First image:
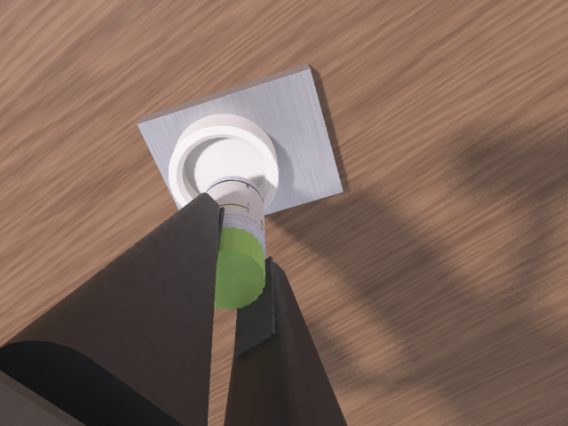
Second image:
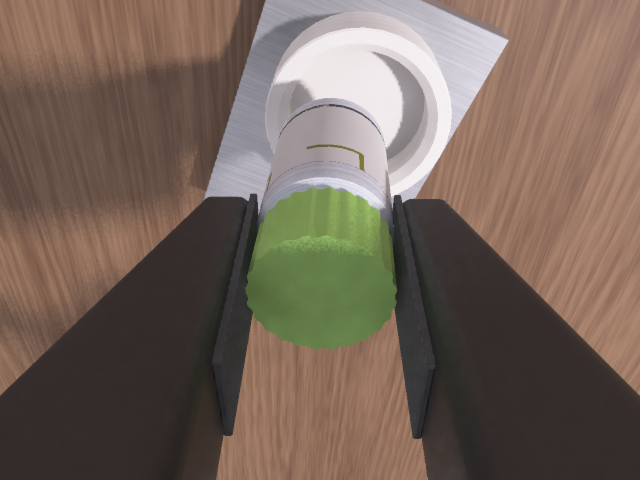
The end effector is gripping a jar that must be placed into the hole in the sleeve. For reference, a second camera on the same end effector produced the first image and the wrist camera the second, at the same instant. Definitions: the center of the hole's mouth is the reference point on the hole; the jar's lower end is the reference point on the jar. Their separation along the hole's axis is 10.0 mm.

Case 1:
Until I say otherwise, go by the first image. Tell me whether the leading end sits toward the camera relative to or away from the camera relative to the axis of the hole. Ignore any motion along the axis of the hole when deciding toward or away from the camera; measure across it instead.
Away
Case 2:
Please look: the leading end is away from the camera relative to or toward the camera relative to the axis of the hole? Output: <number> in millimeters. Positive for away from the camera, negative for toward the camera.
4
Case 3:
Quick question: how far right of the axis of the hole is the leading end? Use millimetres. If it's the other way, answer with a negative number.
4
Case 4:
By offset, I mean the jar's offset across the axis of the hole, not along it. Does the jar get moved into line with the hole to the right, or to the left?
left
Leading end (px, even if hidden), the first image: (233, 200)
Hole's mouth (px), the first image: (224, 178)
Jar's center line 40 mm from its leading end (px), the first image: (229, 265)
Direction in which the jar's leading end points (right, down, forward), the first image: [-0.06, -0.50, 0.86]
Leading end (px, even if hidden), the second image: (331, 145)
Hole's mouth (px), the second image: (357, 125)
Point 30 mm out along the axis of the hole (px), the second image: (358, 193)
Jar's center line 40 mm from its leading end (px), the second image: (323, 263)
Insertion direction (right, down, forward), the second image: [0.05, -0.59, 0.81]
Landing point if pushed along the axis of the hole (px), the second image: (332, 125)
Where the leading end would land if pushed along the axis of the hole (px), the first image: (234, 188)
